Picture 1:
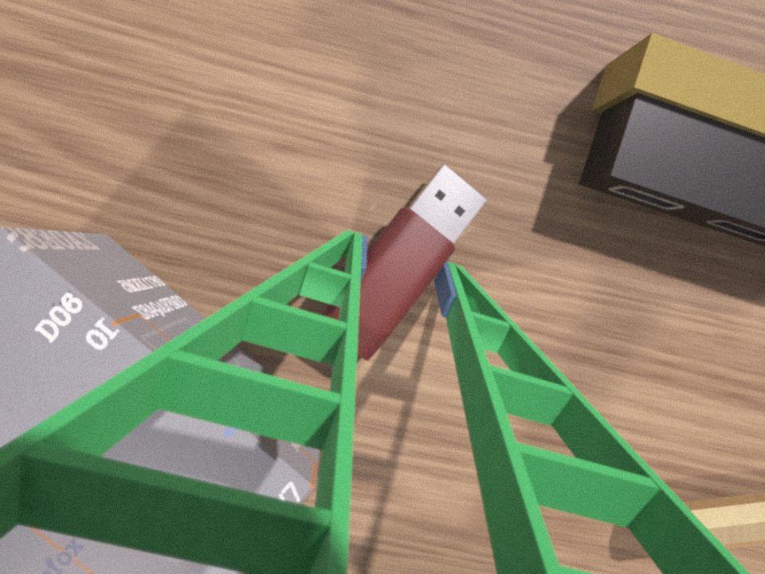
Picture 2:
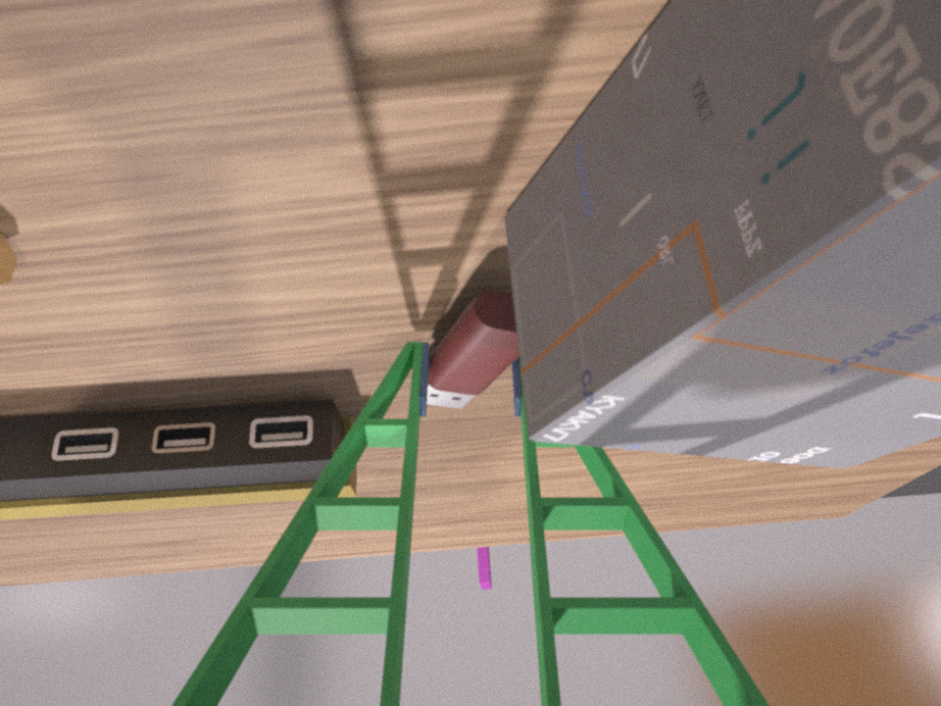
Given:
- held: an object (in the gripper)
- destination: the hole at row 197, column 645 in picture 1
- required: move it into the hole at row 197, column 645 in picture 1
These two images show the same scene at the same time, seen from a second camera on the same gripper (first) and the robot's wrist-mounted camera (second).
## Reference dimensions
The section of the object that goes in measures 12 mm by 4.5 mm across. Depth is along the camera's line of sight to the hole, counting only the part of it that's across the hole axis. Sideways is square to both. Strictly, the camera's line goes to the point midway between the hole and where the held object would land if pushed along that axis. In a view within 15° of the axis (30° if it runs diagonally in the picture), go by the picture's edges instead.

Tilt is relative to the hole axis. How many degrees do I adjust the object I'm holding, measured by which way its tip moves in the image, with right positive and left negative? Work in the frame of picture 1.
-19°
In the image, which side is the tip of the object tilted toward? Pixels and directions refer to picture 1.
Right
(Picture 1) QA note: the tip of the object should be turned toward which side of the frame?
Left
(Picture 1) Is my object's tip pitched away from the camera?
Yes.
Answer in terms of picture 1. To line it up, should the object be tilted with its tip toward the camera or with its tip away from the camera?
Tilt it 8° with its tip toward the camera.
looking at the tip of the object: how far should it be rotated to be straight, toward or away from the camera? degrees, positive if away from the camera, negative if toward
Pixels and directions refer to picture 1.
-8°
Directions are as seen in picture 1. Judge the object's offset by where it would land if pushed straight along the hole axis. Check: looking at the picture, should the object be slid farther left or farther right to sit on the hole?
Farther right
